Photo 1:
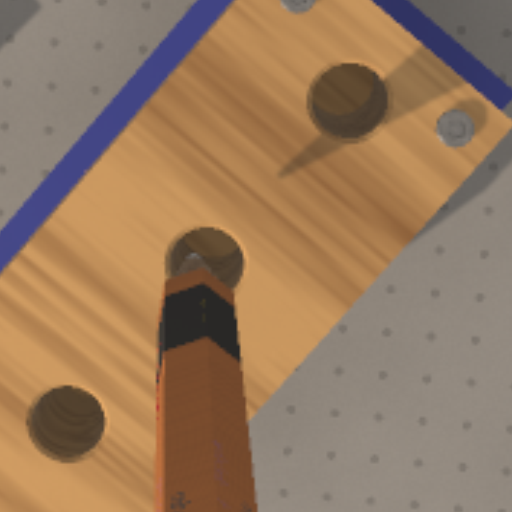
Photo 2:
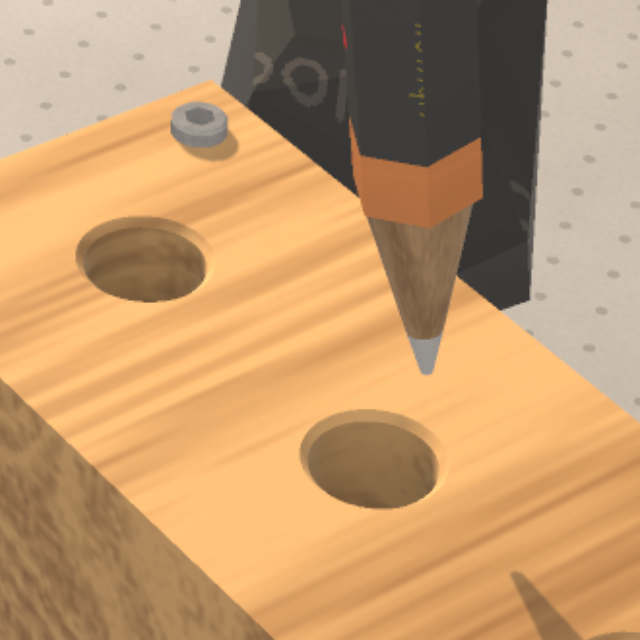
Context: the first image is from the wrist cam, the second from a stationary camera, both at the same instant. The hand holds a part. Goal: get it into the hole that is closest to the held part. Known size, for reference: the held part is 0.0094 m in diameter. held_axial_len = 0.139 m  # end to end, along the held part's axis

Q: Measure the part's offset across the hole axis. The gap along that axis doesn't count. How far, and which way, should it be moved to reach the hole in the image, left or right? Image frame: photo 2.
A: 3 mm left
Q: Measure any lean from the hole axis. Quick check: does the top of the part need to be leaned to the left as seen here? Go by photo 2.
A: No.
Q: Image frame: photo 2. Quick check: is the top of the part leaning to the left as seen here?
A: Yes.
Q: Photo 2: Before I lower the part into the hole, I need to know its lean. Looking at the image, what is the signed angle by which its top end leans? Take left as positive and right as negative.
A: 9°
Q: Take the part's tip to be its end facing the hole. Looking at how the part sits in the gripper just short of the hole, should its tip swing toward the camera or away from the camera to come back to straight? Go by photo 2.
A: Its tip should swing 3° toward the camera.
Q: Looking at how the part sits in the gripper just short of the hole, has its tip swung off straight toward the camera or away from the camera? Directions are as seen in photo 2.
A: Its tip has swung 3° away from the camera.
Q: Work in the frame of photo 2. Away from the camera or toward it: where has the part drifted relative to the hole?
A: Away from it
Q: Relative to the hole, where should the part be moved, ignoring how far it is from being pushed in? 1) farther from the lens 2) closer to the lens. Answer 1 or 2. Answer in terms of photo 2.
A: 2
